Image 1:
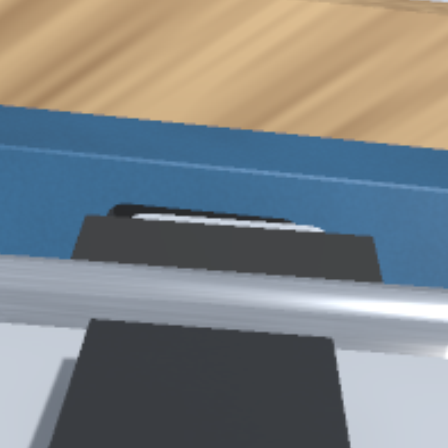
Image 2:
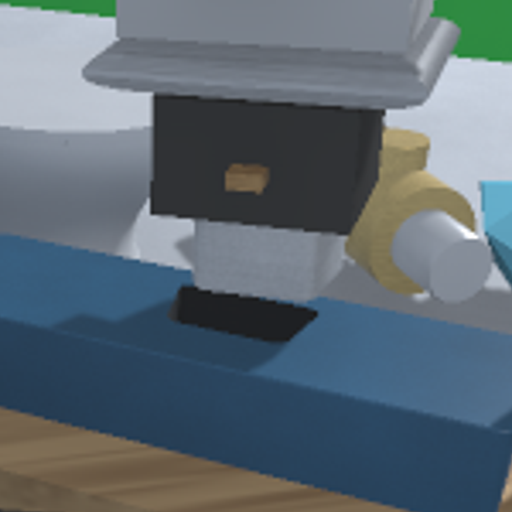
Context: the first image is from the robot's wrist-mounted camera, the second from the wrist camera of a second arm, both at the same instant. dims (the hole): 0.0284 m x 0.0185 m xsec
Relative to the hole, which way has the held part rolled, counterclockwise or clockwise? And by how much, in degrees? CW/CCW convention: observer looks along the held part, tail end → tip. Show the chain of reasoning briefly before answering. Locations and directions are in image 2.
Across its tip, its midline runs from [196, 270] to [330, 286]
Matched to the hole, that would run from [197, 268] to [329, 287]
So it's rolled about 3° counterclockwise
Final answer: 3° counterclockwise
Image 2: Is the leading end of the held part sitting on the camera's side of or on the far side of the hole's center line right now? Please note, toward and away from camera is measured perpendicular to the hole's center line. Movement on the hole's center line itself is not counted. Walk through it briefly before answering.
Image 2: tip at [262, 277], hole at [237, 313]
Image 1: tip at [223, 275], hole at [198, 269]
Let g be the gap along the axis, d the offset away from image 2's camera, and s the offset to the right in image 2
s ≈ 3.7 mm
In image 2 it looks 7.3 mm out along the axis: 0.91 g + 0.42 d = 7.3
In image 1 it looks 1.0 mm out along the axis: 0.4 g - 0.91 d - 0.08 s = 1.0
Solving: g = 7.2 mm, d = 1.7 mm
Final answer: Far side
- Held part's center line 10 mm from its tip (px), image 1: [221, 306]
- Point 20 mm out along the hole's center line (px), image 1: [200, 329]
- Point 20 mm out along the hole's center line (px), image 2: [249, 217]
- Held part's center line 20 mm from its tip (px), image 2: [267, 178]
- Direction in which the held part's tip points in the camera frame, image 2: [0.05, 0.86, 0.51]
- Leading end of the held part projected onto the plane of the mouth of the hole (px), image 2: [257, 312]
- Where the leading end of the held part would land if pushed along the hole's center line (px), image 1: [221, 255]
